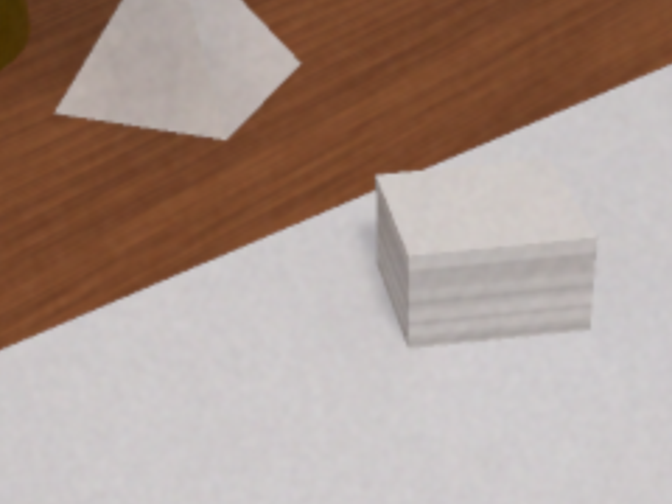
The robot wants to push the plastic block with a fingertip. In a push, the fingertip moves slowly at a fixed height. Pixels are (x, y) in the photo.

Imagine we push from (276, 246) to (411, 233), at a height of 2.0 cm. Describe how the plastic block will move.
It slides along with almost no turn.
